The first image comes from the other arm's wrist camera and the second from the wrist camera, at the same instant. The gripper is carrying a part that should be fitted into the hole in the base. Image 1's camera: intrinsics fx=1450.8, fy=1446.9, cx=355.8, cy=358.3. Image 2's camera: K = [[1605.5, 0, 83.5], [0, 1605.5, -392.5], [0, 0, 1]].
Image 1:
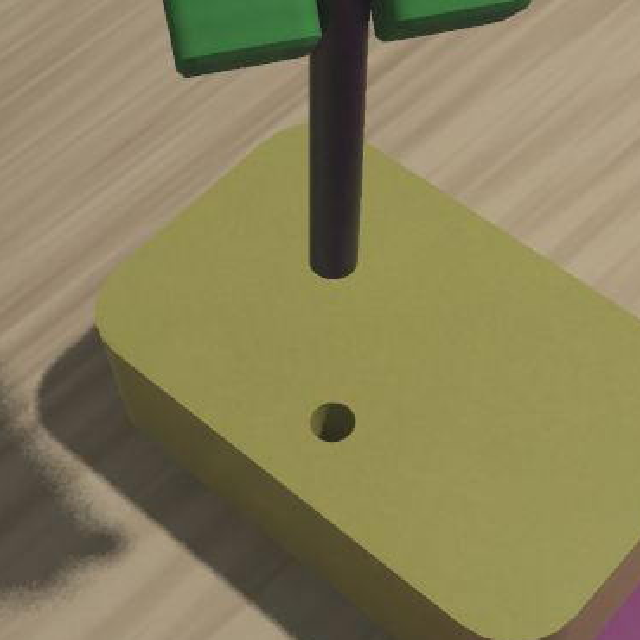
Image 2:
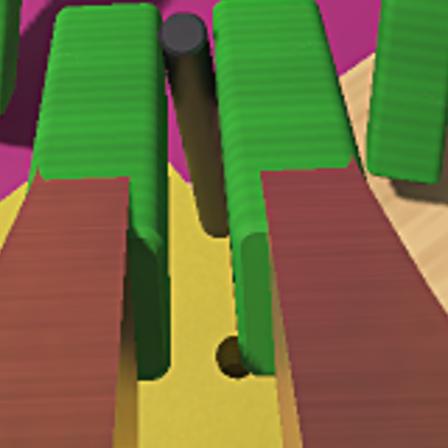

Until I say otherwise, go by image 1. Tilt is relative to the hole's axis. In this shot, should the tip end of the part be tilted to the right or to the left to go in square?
It should be tilted to the right.
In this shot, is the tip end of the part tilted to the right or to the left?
It's tilted to the left.
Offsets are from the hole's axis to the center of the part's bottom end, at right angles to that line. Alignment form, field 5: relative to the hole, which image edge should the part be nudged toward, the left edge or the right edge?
Left edge
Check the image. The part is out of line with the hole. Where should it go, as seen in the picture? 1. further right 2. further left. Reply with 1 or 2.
2
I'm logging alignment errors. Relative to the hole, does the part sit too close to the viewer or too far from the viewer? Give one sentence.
It sits too close to the viewer.
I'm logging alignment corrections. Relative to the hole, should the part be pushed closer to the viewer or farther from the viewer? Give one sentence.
It should be pushed farther from the viewer.
